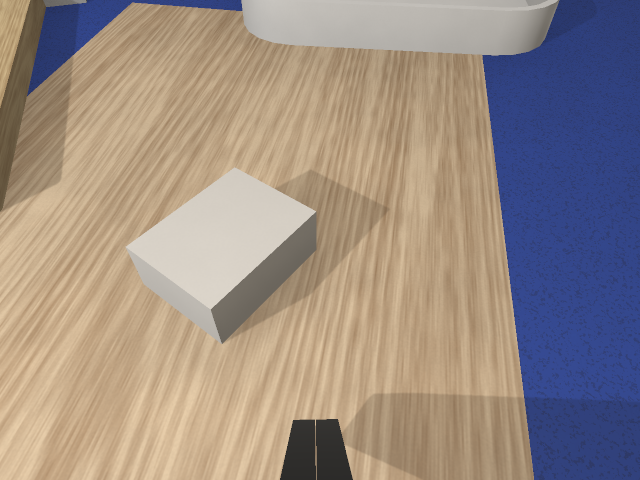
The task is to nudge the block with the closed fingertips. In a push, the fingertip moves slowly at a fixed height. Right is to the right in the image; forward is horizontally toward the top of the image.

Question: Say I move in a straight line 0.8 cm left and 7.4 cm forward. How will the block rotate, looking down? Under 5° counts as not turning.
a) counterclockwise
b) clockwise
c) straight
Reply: a

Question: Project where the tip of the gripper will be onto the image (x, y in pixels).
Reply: [296, 232]

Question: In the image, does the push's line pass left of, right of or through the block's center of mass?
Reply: Right of it
